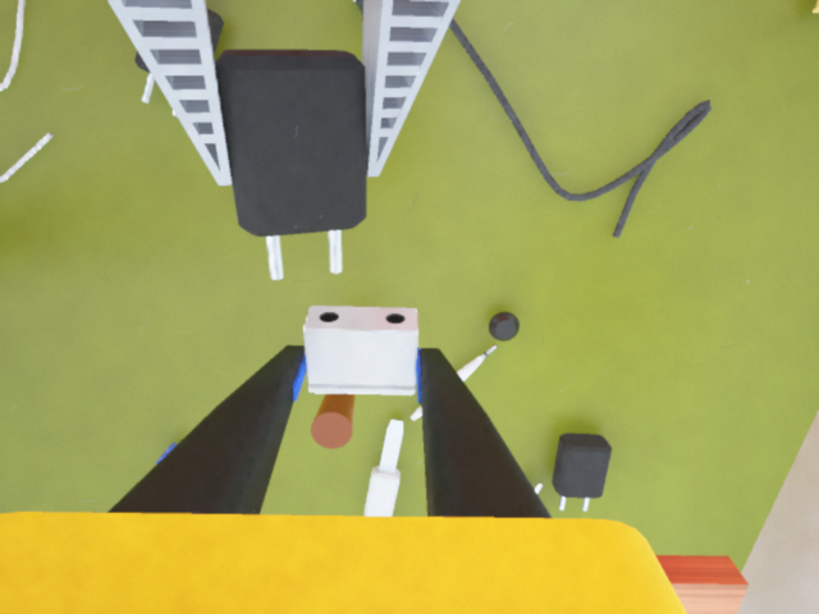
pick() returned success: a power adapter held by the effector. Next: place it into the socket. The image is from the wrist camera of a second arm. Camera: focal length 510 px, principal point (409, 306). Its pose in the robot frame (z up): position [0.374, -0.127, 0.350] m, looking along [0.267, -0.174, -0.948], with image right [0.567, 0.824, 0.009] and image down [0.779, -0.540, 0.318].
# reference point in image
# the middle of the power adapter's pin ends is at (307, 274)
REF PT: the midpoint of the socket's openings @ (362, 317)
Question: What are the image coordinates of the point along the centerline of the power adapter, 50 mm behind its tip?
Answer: (294, 113)
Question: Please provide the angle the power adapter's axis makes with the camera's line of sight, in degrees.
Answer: 62°
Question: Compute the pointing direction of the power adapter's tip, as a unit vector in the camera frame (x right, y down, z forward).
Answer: [-0.03, 0.85, 0.52]
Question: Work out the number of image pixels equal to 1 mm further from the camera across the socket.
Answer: 1.9
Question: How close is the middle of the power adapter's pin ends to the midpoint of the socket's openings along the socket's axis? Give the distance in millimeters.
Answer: 1 mm
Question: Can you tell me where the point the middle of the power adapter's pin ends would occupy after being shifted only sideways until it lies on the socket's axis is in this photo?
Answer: (362, 315)
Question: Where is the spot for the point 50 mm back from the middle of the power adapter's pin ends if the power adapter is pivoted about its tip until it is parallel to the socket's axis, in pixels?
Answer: (294, 112)
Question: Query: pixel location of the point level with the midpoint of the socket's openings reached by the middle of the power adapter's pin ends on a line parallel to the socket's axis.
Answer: (307, 276)
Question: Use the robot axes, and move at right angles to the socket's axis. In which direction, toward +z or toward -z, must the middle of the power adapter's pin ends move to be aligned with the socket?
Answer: +z
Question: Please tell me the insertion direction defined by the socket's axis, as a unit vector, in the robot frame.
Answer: [0.79, -0.58, -0.22]
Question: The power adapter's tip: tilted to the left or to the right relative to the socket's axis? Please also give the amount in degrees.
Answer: 0°
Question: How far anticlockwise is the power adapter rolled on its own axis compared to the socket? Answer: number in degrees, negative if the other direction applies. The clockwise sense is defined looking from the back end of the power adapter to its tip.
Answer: 17
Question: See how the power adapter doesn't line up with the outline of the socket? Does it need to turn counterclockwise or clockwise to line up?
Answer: clockwise
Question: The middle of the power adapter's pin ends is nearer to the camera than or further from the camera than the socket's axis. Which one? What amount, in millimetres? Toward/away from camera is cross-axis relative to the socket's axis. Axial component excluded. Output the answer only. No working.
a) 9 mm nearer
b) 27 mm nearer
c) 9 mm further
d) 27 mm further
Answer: d
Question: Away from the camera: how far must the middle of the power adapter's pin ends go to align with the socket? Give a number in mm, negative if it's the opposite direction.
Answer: -27
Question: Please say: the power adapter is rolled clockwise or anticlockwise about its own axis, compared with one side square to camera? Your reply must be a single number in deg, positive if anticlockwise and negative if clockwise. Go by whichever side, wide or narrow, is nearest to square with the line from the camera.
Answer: 6
